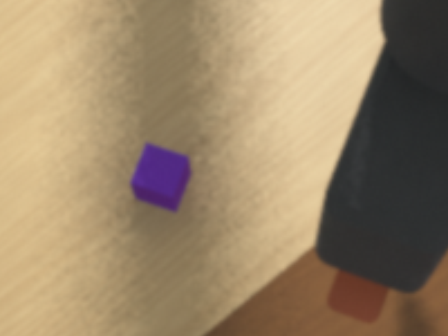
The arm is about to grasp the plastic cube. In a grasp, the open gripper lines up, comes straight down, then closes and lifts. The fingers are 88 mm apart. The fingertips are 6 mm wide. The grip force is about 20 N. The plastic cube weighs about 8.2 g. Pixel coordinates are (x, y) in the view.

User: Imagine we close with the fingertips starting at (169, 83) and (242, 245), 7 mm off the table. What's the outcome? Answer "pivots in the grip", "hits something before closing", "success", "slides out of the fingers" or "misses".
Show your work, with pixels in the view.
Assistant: Way in: clear.
Between the pads: nothing. They close 4 mm to the side of it.
Answer: misses
